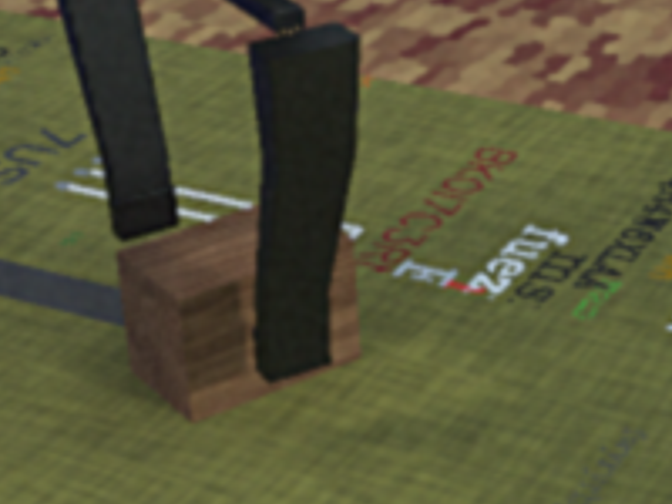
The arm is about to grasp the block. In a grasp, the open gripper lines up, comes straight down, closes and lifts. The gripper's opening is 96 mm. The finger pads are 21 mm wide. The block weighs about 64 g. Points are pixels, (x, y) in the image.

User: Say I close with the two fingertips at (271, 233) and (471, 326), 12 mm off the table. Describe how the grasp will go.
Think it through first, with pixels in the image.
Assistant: Way in: clear.
Between the pads: nothing. They close 6 mm to the side of it.
Answer: The fingers miss it, and close on air.
